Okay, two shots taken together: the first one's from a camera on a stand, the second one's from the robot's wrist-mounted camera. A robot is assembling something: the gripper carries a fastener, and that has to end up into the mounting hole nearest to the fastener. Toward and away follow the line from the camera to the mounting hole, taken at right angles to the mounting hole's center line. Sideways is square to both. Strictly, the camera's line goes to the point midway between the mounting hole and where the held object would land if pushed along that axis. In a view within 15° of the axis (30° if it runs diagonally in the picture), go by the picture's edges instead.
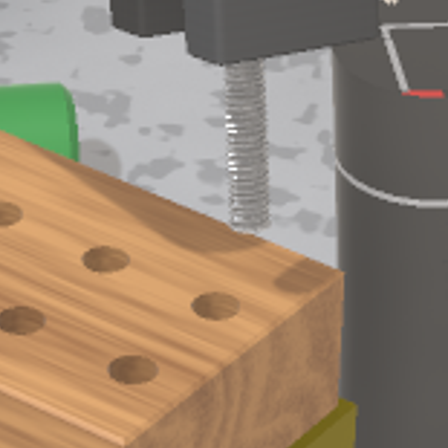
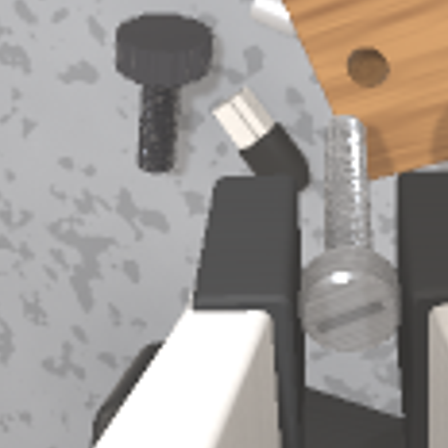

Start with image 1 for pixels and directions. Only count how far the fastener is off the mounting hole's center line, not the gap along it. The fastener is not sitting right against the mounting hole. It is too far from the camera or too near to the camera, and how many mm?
Too far from the camera, by 2 mm.

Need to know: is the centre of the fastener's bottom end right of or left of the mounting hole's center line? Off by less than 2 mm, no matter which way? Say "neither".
right

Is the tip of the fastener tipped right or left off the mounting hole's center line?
right

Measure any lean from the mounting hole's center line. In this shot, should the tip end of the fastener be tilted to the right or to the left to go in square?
It should be tilted to the left.

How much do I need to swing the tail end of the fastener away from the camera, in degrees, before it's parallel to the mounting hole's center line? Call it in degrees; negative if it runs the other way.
-17

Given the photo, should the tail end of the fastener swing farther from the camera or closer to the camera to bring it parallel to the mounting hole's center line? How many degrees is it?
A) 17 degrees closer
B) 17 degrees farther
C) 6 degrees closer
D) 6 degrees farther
A
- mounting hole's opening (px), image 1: (215,306)
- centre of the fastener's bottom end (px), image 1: (250,227)
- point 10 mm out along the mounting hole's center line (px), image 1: (217,247)
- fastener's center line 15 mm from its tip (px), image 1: (246,124)
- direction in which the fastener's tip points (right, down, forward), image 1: [0.02, 0.96, 0.27]
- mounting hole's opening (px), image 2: (367,67)
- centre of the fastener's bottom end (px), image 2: (345,130)
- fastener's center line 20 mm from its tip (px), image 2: (347,217)
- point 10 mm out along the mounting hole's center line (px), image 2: (351,94)
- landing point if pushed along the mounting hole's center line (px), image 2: (365,96)
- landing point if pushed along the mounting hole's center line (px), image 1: (247,298)

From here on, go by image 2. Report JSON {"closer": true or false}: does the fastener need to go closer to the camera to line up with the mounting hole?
{"closer": true}

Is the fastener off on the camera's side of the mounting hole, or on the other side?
the other side
